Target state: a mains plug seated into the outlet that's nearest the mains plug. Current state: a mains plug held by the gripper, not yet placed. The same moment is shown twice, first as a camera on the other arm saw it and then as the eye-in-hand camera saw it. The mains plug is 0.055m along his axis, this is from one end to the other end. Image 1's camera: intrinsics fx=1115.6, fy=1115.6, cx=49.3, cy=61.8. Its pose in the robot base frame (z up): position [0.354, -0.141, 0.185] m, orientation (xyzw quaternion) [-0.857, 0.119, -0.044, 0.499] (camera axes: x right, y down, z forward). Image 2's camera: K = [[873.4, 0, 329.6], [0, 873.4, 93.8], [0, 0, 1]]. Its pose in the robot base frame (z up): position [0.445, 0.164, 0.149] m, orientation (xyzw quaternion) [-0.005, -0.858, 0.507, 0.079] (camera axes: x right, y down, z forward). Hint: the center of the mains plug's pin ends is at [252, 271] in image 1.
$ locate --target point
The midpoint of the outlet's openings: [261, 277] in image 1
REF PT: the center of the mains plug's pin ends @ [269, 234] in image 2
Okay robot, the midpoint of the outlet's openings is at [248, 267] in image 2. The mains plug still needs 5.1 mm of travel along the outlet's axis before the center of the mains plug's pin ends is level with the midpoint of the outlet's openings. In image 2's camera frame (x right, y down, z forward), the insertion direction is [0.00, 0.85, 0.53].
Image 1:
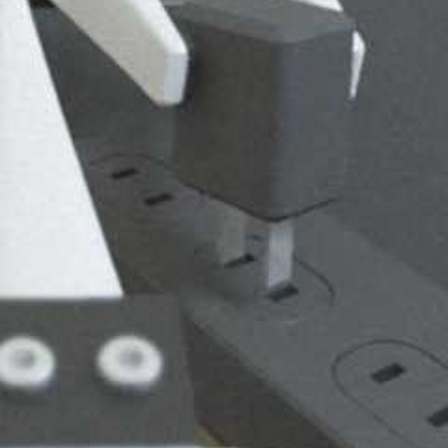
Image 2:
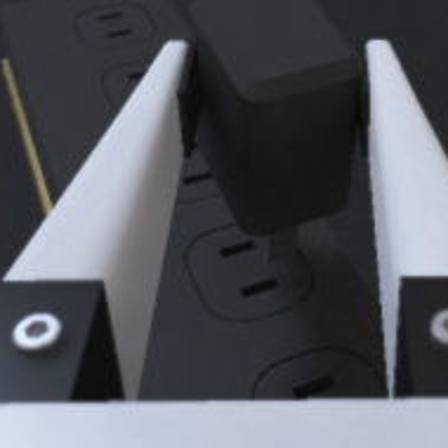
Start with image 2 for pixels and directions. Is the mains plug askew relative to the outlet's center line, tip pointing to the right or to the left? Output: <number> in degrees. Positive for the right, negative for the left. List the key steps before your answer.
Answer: Tip at [269, 234]
50 mm back along its center line: [274, 46]
If it were straight, that would be at [259, 19]
The difference has a component of 12.6 px to the right
At about 5.76 px/mm, that's 12.6 / 5.76 = 2.2 mm
Its back end leans asin(2.2 / 50) = 3° that way, so its tip points to the left
Answer: -3
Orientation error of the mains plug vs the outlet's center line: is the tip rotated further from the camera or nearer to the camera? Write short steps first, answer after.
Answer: Tip at [269, 234]
50 mm back along its center line: [274, 46]
If it were straight, that would be at [259, 19]
The difference has a component of 23.2 px nearer to the camera
At about 2.69 px/mm, that's 23.2 / 2.69 = 8.6 mm
Its back end leans asin(8.6 / 50) = 10° that way, so its tip points further from the camera
Answer: Further
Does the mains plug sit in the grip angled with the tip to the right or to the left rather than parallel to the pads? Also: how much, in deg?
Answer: Left, 3 degrees
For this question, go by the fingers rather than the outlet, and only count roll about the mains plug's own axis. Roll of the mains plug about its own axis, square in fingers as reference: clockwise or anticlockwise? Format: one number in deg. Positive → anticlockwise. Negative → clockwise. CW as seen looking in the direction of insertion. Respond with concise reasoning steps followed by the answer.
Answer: Across its tip, its midline runs from [255, 238] to [283, 229]
Square in the fingers, that would run from [254, 233] to [284, 234]
So it's rolled about 25° anticlockwise
Answer: 25
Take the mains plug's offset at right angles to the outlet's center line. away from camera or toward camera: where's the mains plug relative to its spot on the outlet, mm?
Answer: away from camera, 4.2 mm
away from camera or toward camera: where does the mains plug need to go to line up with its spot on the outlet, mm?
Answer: toward camera, 4.2 mm
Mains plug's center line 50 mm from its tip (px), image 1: [262, 30]
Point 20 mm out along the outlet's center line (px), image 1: [276, 194]
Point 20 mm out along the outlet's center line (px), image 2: [243, 191]
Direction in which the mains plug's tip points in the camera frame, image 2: [-0.06, 0.75, 0.66]
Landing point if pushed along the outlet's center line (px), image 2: [270, 252]
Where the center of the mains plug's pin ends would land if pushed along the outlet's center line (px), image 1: [248, 291]
